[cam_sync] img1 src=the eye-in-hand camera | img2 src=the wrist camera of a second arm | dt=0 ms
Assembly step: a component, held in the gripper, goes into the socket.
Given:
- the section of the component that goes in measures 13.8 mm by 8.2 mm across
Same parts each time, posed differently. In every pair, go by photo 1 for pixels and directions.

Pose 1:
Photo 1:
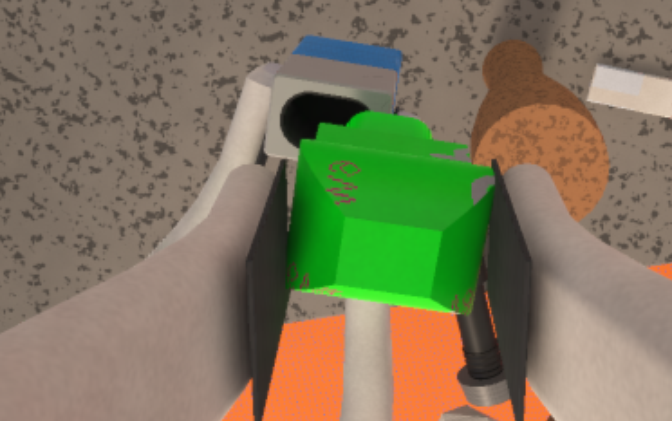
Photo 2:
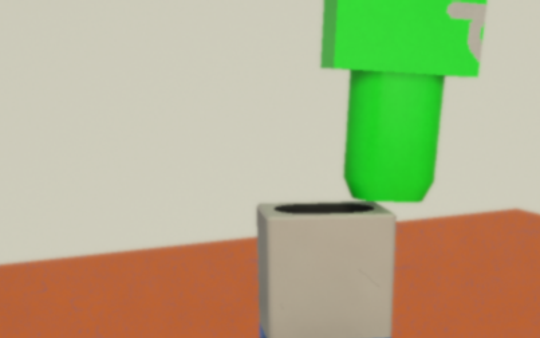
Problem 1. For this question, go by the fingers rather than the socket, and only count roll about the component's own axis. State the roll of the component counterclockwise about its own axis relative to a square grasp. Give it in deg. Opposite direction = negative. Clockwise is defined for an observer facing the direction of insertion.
-9
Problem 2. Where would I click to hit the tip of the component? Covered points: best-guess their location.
(388, 135)
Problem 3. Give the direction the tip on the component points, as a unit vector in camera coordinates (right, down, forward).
[0.01, -0.35, 0.94]

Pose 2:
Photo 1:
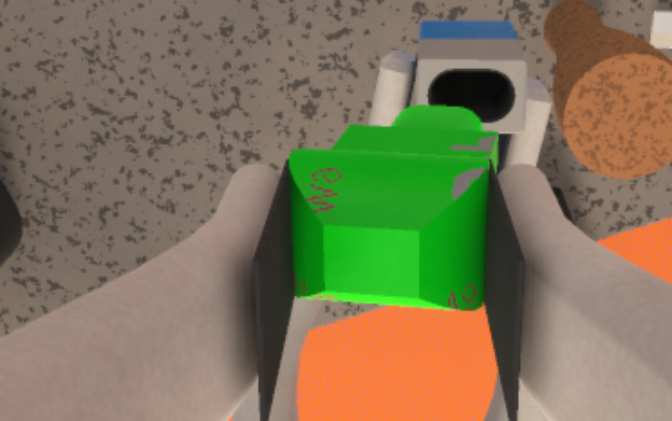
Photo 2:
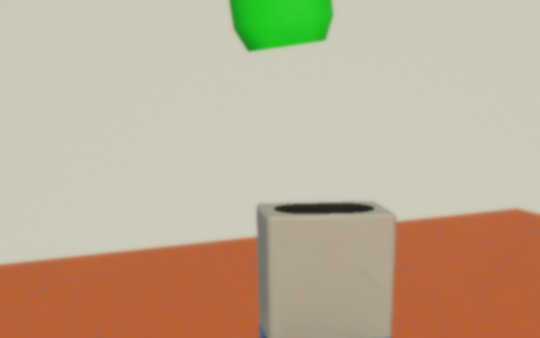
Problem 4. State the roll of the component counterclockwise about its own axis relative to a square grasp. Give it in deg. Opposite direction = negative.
0
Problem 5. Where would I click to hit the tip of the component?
(441, 126)
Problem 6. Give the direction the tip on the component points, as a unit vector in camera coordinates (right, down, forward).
[0.20, -0.38, 0.90]
